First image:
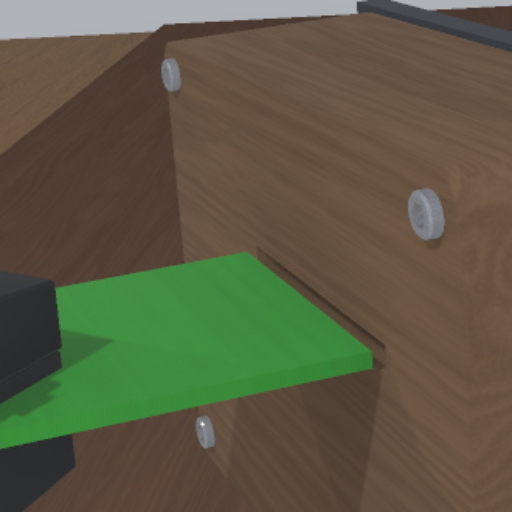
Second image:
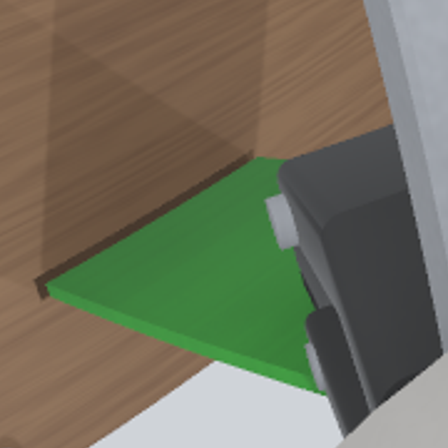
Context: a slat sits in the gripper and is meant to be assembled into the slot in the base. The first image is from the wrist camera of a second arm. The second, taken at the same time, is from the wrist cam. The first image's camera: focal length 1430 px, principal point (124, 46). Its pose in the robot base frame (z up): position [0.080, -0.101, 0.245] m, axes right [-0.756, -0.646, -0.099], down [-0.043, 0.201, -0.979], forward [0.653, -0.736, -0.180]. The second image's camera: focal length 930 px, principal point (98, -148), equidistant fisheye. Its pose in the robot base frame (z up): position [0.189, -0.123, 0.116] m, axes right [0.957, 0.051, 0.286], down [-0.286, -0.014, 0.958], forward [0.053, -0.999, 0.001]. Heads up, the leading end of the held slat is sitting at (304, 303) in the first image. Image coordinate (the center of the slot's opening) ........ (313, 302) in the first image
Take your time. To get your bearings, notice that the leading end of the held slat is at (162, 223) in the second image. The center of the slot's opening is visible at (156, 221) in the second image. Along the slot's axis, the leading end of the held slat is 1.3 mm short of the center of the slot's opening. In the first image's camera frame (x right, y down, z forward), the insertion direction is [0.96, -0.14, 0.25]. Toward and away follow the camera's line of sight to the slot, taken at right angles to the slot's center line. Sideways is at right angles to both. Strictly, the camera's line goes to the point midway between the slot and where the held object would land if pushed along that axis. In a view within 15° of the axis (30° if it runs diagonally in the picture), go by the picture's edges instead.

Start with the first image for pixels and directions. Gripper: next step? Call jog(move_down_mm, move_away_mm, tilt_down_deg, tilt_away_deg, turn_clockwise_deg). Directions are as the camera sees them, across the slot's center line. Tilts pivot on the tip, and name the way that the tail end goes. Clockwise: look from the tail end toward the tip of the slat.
jog(0.1, 0.0, 0, 0, 0)

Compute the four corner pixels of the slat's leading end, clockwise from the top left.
(248, 251), (373, 351), (374, 367), (249, 265)

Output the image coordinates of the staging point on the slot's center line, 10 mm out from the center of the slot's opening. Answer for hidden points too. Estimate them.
(246, 316)

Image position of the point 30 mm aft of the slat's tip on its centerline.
(96, 345)

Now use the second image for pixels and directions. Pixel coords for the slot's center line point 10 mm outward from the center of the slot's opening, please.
(199, 231)

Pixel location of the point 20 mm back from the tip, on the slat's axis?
(254, 242)

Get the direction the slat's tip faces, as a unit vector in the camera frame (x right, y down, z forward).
[-0.57, 0.17, 0.80]

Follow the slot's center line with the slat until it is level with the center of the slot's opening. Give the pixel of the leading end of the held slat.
(156, 221)

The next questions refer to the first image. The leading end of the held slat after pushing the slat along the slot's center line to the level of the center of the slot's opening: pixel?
(313, 301)
